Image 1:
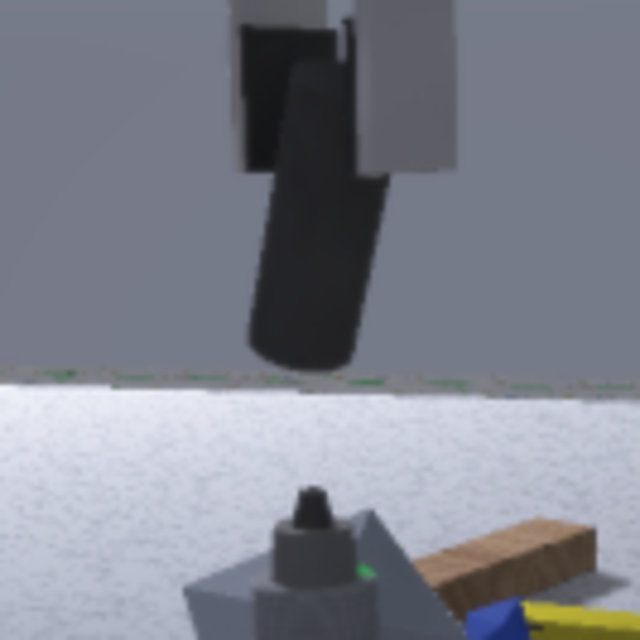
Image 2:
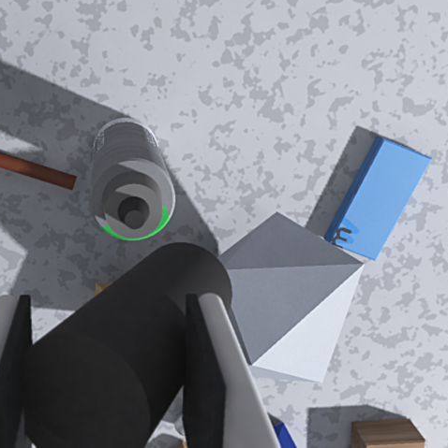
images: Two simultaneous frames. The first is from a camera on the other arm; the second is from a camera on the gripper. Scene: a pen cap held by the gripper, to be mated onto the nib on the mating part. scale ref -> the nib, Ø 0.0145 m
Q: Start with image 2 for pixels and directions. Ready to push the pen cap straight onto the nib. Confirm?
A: Not yet. Swing the pen cap's back end 21° to the right and 11° further from the camera, pivoting on its leading end. Shift the pen cap 7 mm to the left and 8 mm nearer to the camera. Then slide it straight on.
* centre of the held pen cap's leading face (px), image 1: [300, 346]
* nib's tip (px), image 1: [312, 489]
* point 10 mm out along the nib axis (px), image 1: [310, 429]
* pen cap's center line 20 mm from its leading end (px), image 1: [320, 237]
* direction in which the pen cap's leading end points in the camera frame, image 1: [-0.21, 0.83, 0.52]
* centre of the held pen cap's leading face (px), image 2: [184, 288]
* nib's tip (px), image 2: [134, 219]
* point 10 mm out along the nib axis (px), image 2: [136, 235]
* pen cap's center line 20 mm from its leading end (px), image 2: [149, 327]
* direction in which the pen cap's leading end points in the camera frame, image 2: [0.38, -0.16, 0.91]
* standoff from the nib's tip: 22 mm
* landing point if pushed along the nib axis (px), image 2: [172, 246]
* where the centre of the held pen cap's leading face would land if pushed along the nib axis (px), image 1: [304, 476]
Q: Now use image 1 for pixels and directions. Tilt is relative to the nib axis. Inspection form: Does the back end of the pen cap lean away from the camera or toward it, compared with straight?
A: The back end leans 21° toward the camera.
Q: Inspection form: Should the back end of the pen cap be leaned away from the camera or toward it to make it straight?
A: The back end should be leaned 21° away from the camera.
